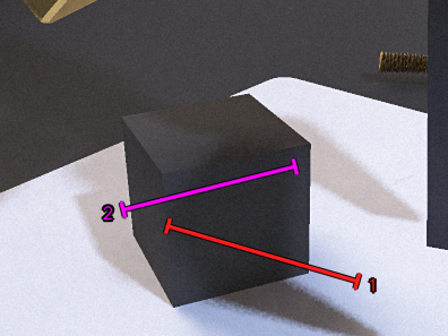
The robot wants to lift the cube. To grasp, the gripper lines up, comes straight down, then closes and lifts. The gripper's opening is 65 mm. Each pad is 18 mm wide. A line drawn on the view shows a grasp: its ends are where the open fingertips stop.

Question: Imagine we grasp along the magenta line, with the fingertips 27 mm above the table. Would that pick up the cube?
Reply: Yes
